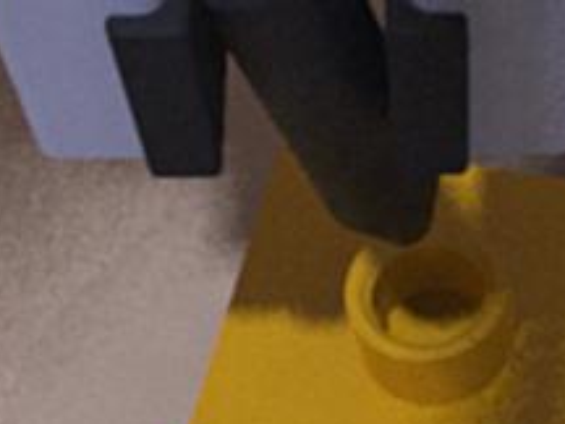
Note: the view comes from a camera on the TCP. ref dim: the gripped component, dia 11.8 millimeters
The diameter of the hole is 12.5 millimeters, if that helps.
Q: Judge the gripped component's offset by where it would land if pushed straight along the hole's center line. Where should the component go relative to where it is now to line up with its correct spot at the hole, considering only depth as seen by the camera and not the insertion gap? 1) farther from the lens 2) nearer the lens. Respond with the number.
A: 1

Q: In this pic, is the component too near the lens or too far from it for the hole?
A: Too near

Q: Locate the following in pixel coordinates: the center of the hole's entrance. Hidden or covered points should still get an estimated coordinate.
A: (426, 288)

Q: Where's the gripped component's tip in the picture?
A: (408, 224)

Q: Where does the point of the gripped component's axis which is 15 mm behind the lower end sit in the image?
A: (350, 119)

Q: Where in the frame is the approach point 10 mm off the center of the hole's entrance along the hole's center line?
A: (414, 227)

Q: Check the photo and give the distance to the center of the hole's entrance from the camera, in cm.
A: 16.2 cm

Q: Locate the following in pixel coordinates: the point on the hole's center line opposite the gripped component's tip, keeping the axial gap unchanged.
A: (409, 201)

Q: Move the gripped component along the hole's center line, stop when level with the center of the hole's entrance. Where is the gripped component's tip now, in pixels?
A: (426, 309)

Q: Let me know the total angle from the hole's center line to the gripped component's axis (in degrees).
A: 12
